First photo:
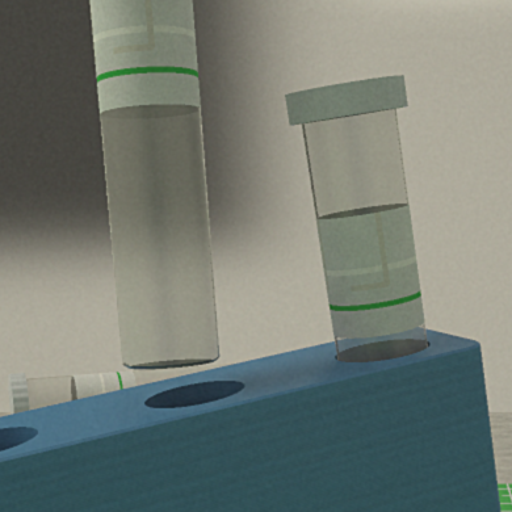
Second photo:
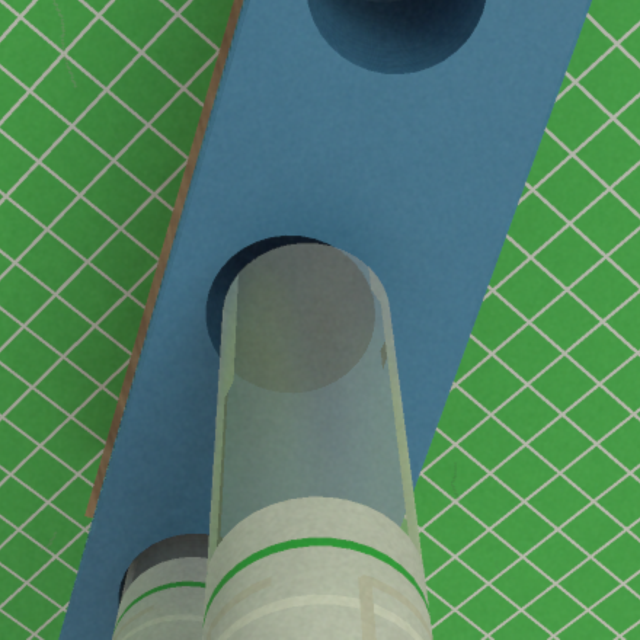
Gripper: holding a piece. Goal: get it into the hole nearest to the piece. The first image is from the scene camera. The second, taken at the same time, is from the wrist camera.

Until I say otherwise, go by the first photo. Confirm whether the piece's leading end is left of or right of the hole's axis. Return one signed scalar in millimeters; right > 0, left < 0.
-4.5

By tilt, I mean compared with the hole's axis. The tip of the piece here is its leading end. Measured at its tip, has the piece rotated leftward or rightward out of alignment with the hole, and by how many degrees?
Leftward, 6°

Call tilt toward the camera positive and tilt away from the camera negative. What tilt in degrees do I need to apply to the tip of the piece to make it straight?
-5°

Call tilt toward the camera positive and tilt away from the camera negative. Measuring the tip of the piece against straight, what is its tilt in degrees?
+5°
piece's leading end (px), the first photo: (171, 364)
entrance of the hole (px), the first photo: (194, 394)
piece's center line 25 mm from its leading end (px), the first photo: (163, 269)
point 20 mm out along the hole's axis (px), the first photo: (181, 320)
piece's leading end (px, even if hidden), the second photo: (306, 314)
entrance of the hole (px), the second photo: (290, 315)
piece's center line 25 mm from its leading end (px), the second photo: (309, 402)
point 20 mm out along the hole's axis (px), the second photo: (287, 365)
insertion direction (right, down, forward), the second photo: [0.00, -0.33, 0.94]
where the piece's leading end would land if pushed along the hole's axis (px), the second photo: (307, 294)
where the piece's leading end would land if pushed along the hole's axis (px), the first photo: (177, 396)

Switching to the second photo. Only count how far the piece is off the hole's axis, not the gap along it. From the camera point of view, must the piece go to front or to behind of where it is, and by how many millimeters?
To behind, 3.8 mm

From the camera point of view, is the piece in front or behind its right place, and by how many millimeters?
In front, 3.8 mm
